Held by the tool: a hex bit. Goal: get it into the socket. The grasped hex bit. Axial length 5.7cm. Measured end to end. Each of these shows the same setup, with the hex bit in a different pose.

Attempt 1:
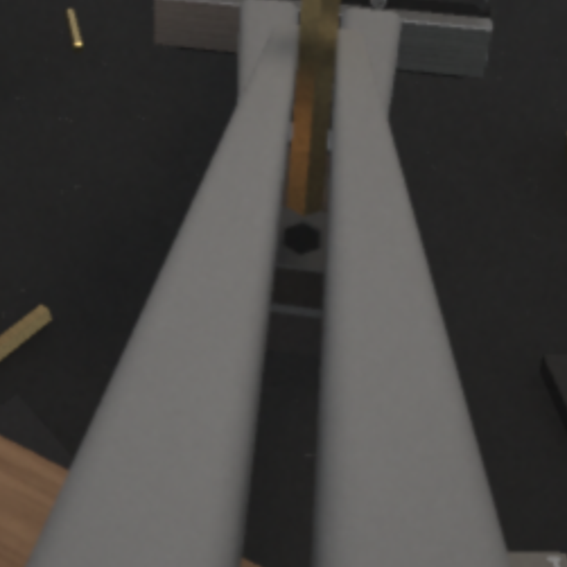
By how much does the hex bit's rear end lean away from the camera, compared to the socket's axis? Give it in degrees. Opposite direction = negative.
0

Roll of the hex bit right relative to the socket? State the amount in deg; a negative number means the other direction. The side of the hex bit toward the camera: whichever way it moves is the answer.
0
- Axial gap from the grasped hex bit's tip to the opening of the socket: 8.3 mm

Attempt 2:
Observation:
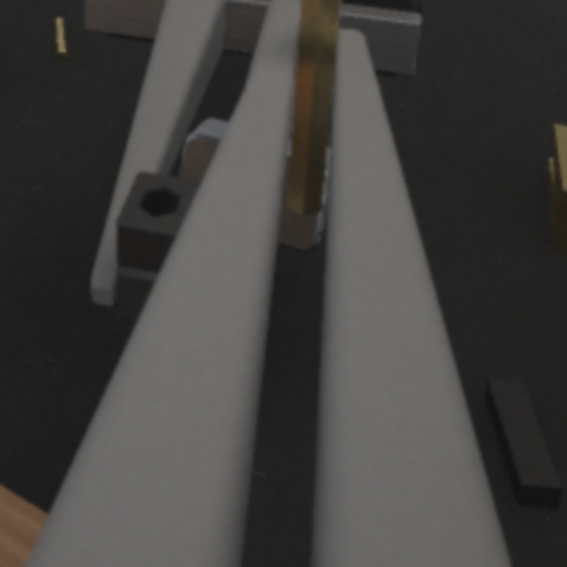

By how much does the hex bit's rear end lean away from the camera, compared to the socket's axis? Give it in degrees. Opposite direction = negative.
-2

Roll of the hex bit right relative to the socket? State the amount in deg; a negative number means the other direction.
-1
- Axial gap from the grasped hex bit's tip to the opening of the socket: 1.1 mm

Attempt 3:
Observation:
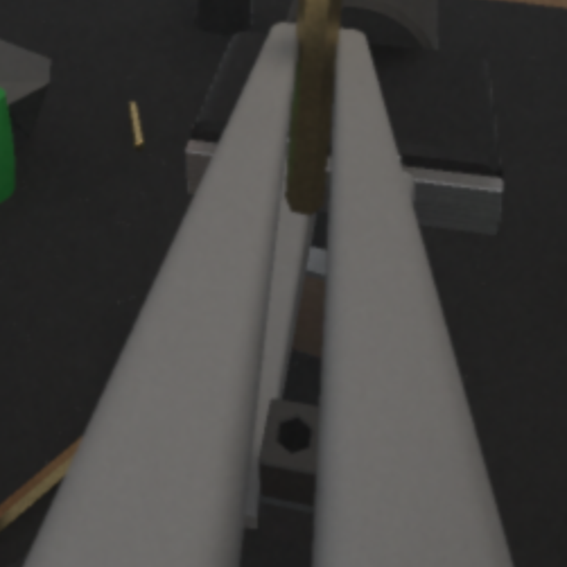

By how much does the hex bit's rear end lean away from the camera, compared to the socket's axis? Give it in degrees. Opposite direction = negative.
-3
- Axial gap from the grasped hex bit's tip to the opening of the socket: 60.1 mm
